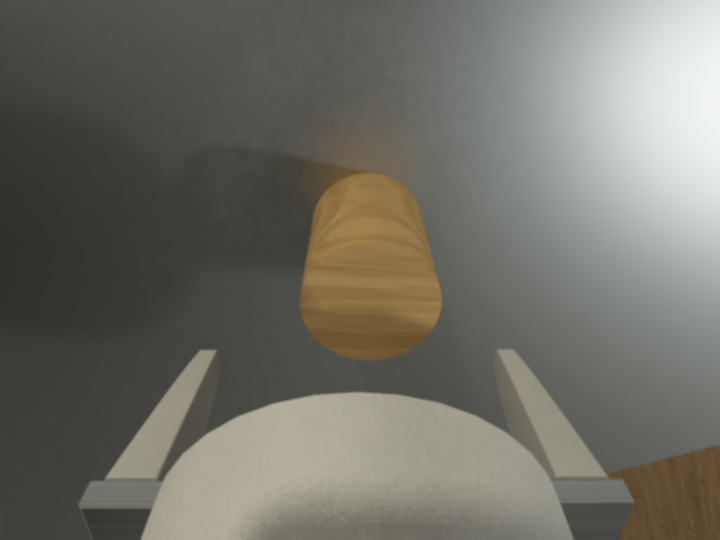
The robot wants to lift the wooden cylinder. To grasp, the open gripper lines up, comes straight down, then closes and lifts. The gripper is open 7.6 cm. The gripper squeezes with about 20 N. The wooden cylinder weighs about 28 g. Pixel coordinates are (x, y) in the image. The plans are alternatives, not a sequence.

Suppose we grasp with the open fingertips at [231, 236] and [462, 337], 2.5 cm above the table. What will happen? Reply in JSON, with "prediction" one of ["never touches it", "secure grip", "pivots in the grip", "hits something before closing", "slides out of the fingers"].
{"prediction": "secure grip"}

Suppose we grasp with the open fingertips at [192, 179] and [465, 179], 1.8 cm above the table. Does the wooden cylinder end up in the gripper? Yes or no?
No

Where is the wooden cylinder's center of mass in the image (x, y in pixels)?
[368, 260]

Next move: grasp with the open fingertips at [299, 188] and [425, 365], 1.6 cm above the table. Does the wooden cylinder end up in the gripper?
Yes.

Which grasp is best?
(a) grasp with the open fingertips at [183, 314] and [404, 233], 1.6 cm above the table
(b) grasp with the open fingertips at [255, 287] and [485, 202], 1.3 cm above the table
(b)

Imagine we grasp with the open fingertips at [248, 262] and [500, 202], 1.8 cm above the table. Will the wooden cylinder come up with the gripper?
Yes

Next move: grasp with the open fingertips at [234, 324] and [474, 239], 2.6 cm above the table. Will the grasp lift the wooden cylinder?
Yes.

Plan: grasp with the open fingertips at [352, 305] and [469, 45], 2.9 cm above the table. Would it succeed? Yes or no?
No

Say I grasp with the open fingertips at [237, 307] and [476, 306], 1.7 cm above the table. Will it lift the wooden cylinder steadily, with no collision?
No.

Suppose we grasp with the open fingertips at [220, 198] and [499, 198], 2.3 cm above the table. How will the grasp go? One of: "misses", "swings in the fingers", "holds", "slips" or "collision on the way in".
slips
